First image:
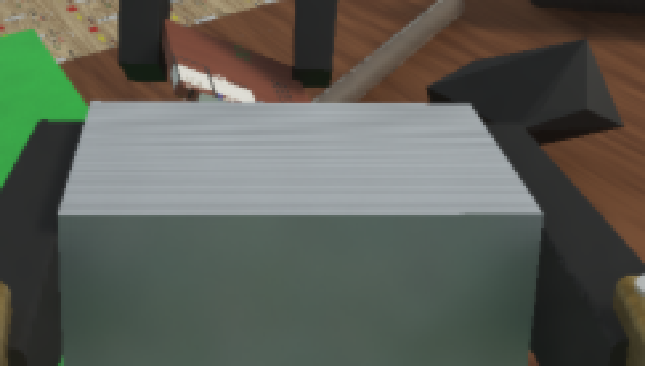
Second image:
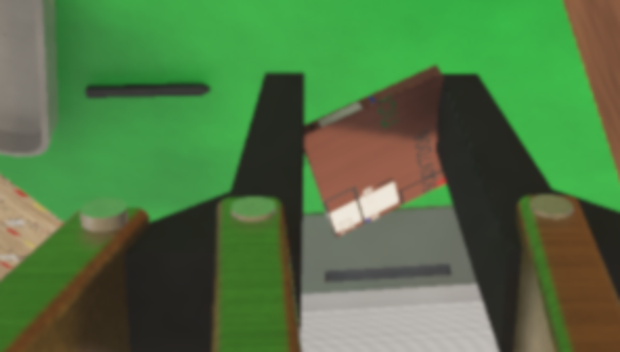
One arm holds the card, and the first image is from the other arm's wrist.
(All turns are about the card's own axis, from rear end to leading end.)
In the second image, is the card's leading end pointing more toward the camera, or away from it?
away
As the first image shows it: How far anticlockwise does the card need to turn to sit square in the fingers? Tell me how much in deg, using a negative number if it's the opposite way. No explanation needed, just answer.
23
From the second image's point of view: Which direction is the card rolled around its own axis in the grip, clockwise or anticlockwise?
anticlockwise
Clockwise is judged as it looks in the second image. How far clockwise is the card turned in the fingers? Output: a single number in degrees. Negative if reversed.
-23
